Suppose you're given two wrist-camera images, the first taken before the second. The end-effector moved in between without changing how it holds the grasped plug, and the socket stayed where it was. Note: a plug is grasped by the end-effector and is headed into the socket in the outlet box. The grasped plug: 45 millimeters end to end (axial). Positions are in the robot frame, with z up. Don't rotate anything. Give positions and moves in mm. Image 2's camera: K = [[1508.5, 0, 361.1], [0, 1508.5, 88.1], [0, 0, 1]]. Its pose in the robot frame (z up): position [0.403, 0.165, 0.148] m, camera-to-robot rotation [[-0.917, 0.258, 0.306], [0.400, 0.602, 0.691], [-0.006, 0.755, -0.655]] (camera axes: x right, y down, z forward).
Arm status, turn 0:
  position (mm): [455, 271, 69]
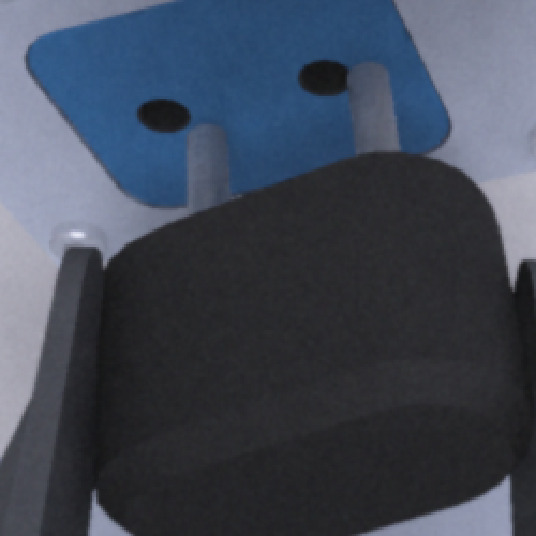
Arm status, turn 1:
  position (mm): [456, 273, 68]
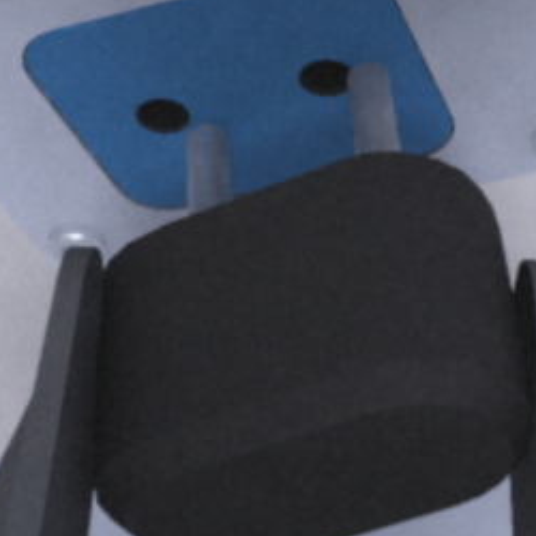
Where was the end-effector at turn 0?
[455, 271, 69]
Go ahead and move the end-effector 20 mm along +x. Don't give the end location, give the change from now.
[20, 0, 0]
